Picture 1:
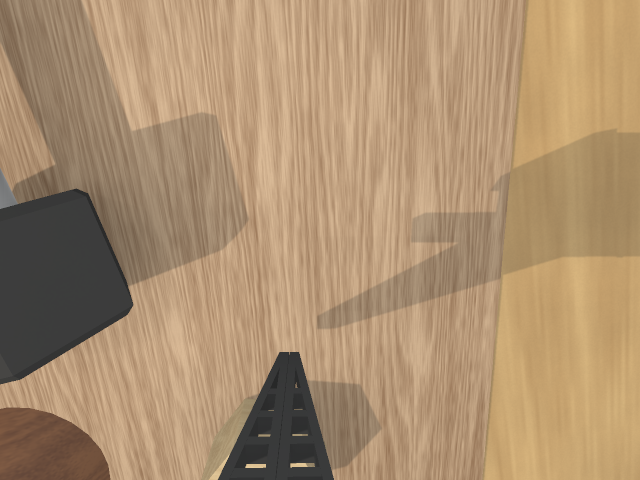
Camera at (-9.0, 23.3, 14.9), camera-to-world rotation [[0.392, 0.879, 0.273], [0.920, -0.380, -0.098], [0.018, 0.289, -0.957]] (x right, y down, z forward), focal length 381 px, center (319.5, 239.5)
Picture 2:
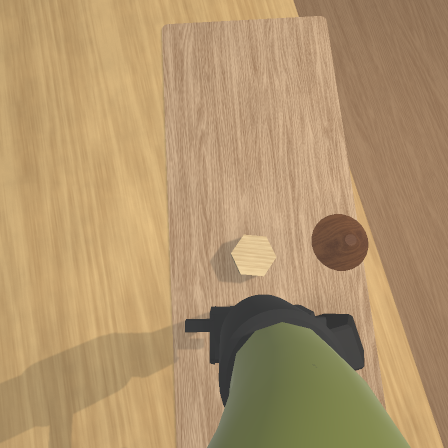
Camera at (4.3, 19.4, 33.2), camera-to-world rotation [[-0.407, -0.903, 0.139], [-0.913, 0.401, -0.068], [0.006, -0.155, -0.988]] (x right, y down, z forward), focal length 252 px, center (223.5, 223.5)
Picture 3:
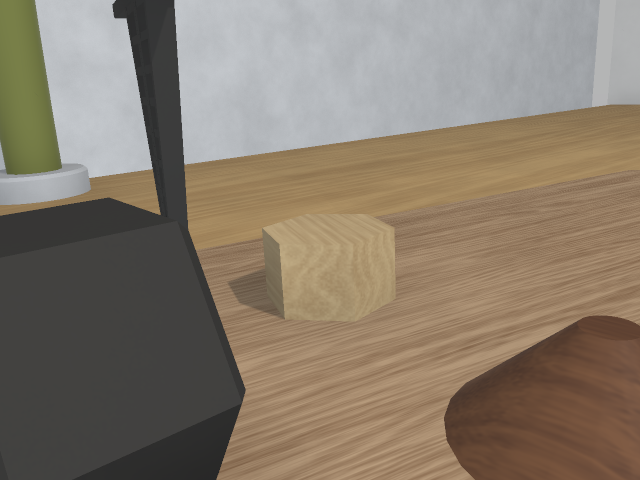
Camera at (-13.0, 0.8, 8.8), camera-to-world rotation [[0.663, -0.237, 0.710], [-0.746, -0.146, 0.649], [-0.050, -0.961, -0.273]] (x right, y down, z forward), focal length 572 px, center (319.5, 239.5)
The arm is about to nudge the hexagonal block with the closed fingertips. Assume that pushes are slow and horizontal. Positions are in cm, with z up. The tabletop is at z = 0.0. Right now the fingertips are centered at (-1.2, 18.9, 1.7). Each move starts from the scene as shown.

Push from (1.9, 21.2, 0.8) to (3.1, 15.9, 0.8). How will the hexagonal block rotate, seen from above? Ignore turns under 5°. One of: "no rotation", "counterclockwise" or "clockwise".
counterclockwise

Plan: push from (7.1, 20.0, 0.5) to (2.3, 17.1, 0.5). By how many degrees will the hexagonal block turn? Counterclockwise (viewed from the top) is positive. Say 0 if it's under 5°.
42

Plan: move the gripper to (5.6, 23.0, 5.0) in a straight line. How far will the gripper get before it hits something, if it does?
All the way

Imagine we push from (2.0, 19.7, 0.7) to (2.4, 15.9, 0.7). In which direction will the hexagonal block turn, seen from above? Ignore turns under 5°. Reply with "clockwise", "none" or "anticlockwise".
anticlockwise

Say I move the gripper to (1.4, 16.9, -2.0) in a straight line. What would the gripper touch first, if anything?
The table

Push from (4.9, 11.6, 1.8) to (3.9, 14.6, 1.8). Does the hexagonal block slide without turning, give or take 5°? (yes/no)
yes

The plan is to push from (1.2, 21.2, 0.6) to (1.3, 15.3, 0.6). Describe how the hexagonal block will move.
It slides, and turns counterclockwise by about 15° (seen from above).

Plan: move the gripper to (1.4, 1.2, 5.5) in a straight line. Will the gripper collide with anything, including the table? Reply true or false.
false
